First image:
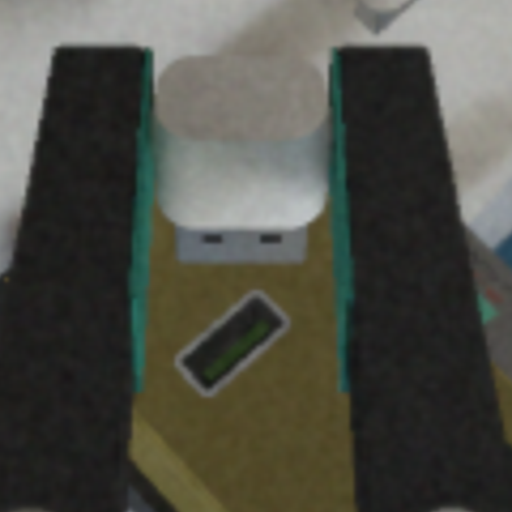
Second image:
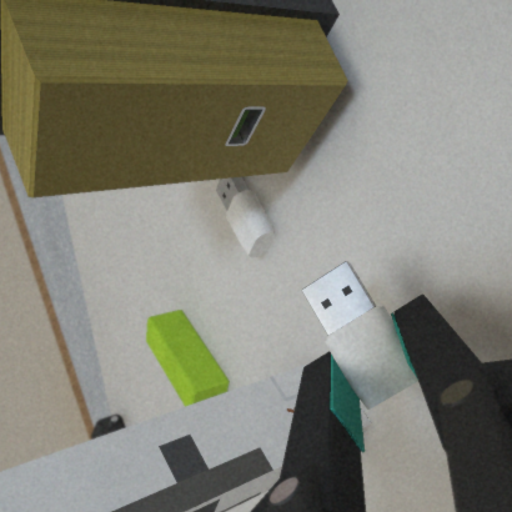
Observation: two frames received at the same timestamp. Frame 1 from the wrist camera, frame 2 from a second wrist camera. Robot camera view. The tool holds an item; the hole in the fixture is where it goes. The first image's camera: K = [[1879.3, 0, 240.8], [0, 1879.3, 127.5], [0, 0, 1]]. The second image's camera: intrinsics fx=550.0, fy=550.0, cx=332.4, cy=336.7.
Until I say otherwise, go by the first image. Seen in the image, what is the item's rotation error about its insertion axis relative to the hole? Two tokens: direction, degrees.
clockwise 43.1

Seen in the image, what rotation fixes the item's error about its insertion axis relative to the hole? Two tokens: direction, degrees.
anticlockwise 43.1
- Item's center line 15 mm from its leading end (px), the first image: [241, 174]
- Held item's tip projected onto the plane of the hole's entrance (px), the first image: [209, 360]

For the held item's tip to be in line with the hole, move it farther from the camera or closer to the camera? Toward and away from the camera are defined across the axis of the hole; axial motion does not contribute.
Farther

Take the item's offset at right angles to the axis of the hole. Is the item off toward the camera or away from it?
toward
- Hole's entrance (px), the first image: [232, 342]

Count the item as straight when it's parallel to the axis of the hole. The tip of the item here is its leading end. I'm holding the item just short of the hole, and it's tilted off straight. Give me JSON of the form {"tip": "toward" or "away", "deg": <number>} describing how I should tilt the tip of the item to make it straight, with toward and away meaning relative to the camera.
{"tip": "away", "deg": 2.0}

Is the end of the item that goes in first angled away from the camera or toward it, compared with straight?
toward
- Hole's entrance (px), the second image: [245, 127]
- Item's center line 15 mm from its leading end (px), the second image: [360, 334]
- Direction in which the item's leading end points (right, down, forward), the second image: [-0.50, -0.86, 0.12]
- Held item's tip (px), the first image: [241, 240]
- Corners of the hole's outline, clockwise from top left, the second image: [245, 109], [263, 108], [244, 143], [227, 144]
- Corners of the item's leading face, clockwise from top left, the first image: [178, 218], [304, 218], [305, 262], [177, 262]
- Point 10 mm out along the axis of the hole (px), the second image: [261, 162]
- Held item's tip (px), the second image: [325, 276]
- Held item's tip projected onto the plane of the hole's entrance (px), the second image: [250, 116]
